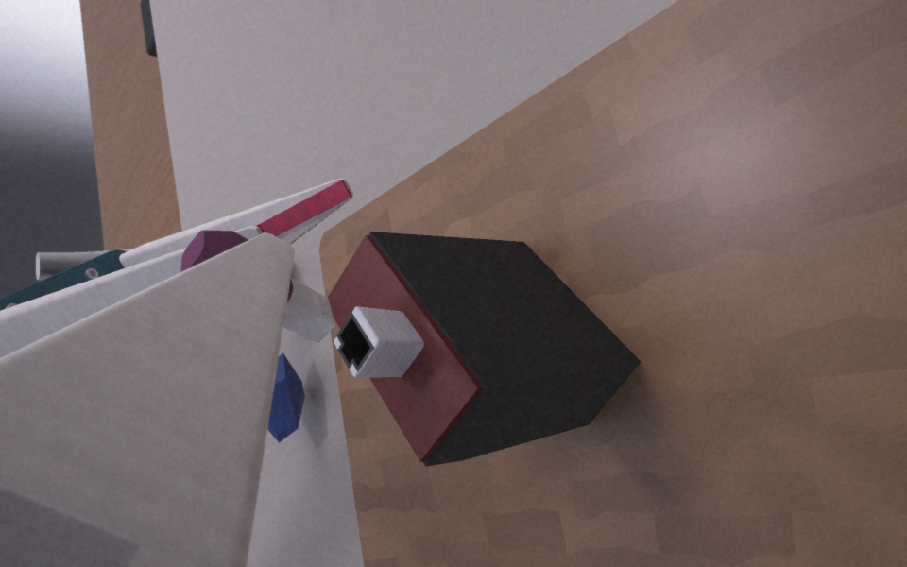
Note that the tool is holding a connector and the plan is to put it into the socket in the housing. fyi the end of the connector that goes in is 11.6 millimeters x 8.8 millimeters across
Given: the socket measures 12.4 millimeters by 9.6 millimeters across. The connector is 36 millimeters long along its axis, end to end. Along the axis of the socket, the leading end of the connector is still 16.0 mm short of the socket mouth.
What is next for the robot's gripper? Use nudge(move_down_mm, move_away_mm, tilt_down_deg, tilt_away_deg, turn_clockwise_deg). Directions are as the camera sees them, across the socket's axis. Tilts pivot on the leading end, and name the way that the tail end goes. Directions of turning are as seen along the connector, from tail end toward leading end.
nudge(5.1, 6.8, 20, -5, 0)
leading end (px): (324, 320)
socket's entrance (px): (354, 341)
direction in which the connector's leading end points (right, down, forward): [0.65, 0.45, 0.61]
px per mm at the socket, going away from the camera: 2.2
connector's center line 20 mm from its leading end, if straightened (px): (252, 314)
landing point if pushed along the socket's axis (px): (372, 324)
